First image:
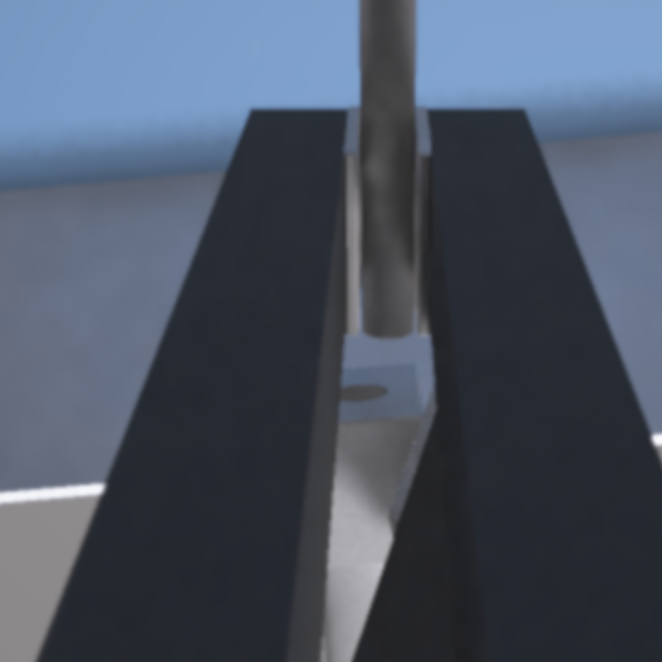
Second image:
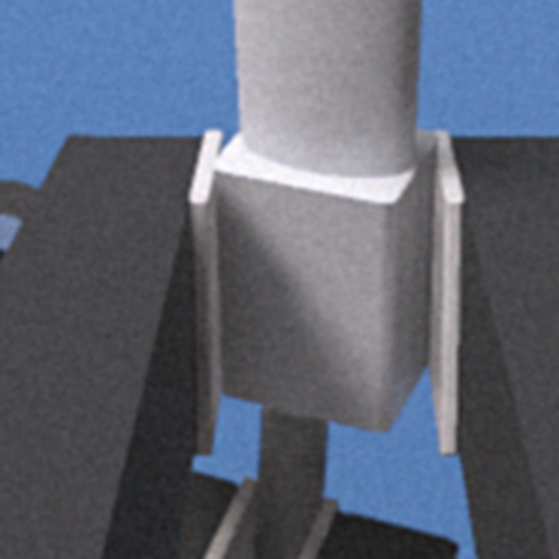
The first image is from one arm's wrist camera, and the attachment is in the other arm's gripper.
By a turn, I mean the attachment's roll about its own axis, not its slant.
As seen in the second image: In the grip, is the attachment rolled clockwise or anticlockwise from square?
Clockwise

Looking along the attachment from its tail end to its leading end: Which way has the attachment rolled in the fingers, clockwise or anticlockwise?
Clockwise

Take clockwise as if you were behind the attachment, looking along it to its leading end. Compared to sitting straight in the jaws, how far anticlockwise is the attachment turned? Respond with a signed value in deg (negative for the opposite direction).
-21.3

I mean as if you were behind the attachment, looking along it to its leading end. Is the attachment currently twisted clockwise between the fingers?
Yes

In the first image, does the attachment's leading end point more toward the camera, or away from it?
Toward
